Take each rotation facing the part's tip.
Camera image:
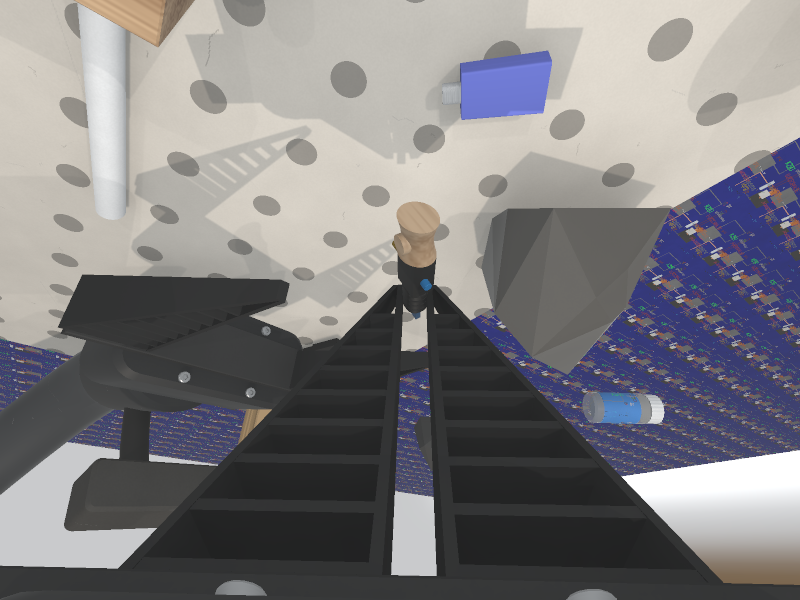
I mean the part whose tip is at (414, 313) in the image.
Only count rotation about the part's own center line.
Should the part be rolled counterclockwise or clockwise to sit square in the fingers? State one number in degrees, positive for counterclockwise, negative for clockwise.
30
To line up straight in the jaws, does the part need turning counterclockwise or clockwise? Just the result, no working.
Counterclockwise
